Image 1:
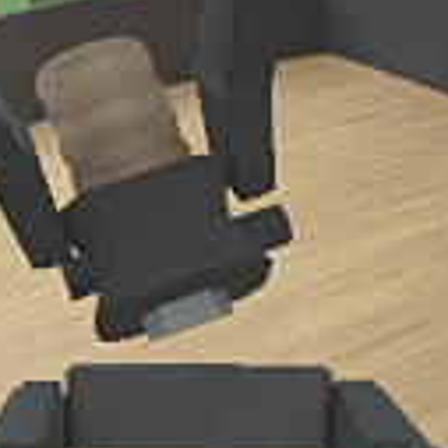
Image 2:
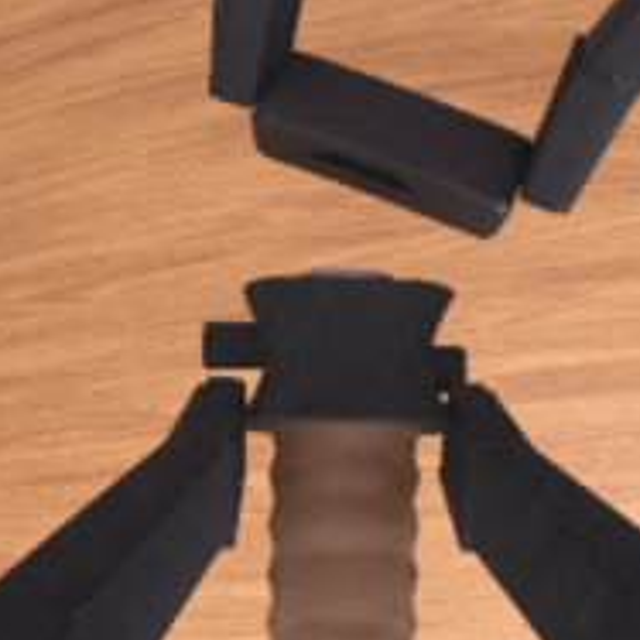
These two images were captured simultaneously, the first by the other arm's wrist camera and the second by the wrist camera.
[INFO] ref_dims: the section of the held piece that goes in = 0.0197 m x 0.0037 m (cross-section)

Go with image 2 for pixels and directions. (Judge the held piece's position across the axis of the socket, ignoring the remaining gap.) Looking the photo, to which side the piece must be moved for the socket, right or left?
Left
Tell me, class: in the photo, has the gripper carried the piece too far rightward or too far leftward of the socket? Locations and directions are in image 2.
It has carried it too far rightward.
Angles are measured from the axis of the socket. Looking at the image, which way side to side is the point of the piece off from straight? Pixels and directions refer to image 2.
Left
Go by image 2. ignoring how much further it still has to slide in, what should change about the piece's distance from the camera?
make it closer
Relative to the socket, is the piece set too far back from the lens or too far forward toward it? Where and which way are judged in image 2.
Too far back from the lens, 17.1 mm.
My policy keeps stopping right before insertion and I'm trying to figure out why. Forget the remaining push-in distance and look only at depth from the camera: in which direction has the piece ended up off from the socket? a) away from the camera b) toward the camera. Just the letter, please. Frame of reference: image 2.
a
